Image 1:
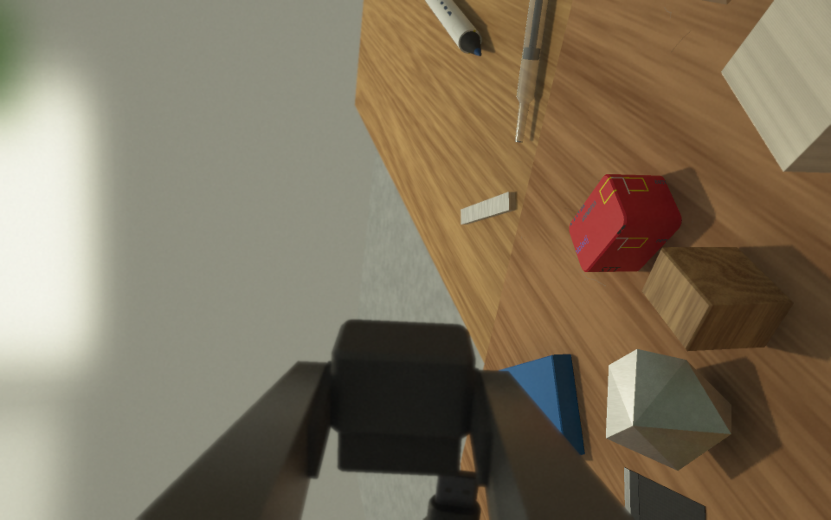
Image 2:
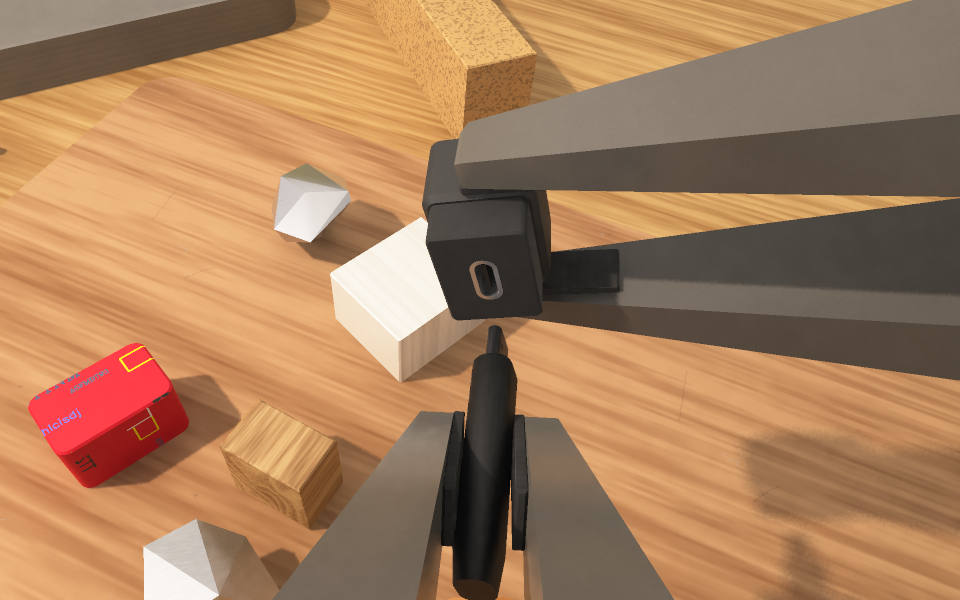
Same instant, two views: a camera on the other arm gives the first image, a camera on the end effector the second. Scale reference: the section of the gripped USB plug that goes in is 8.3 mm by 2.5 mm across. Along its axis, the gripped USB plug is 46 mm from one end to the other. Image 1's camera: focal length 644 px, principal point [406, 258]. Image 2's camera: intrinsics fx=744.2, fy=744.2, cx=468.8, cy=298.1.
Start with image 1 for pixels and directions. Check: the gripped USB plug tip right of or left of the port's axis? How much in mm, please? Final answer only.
right, 12.1 mm
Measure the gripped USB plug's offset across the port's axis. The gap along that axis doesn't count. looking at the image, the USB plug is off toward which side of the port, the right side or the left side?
the right side
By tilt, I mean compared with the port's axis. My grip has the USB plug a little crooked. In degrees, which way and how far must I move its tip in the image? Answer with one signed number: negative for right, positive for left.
3°
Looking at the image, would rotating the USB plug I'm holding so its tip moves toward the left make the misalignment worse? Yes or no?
No
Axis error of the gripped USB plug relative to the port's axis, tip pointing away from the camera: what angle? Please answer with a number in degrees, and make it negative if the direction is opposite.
-1
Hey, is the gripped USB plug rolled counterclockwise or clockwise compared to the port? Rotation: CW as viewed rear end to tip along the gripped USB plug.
counterclockwise
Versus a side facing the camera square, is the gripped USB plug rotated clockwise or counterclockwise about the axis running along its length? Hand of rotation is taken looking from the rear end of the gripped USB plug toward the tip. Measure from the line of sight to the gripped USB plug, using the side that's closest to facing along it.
clockwise
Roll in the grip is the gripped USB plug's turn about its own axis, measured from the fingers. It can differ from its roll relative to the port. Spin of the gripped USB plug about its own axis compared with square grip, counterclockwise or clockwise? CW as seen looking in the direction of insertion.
counterclockwise
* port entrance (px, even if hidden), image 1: [399, 451]
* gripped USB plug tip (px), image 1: [459, 472]
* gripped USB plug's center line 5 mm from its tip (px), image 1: [456, 494]
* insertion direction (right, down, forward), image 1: [0.05, -0.97, -0.22]
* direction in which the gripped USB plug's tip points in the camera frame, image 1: [0.10, -0.97, -0.24]
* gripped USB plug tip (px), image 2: [498, 338]
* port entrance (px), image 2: [486, 280]
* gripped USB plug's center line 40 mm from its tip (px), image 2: [479, 551]
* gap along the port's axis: 3.8 mm
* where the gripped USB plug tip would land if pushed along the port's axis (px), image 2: [499, 321]
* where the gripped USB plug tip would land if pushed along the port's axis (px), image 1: [460, 455]
